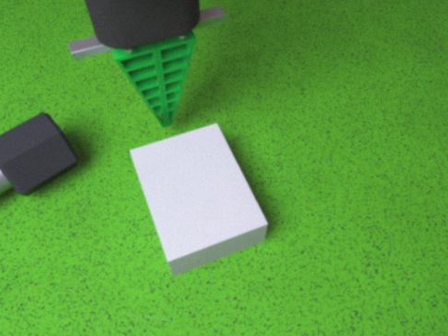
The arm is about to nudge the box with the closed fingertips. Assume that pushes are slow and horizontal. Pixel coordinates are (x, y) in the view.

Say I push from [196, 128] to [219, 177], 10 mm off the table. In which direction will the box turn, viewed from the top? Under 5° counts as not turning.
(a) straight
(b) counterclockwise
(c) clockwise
c
